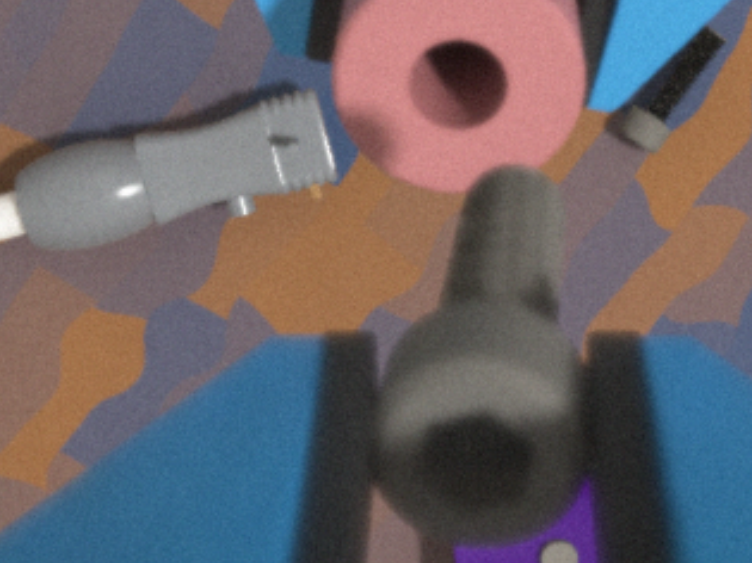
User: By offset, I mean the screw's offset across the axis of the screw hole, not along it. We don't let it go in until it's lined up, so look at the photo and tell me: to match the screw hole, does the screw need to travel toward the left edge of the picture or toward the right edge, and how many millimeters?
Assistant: Toward the left edge, 3.4 mm
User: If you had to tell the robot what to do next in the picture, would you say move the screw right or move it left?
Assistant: I'd say move it left.
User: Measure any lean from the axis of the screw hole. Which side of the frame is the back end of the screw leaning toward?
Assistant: Left
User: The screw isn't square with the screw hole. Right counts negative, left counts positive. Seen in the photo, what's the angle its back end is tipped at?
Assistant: 5°
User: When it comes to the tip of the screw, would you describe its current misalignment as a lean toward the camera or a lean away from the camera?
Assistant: Away
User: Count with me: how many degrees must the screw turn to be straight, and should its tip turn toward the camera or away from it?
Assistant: 7 degrees, toward the camera.
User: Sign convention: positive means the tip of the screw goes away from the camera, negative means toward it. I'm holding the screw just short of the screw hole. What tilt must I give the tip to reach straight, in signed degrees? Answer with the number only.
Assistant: -7
